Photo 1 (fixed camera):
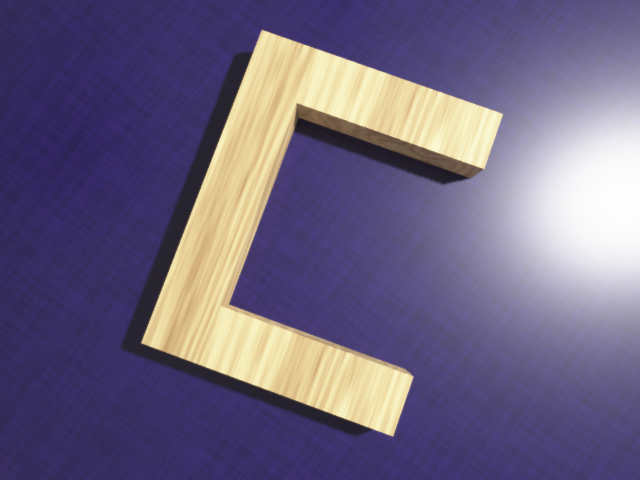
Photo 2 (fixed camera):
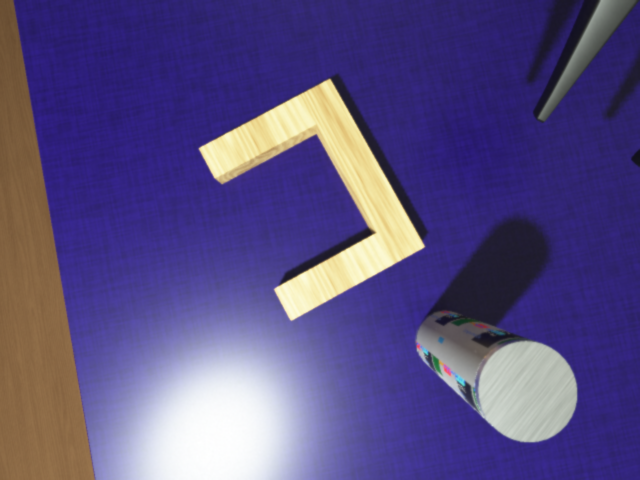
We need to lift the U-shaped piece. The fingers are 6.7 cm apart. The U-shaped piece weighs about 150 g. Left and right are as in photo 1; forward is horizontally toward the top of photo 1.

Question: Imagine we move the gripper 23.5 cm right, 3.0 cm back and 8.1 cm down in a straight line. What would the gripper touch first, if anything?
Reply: The U-shaped piece
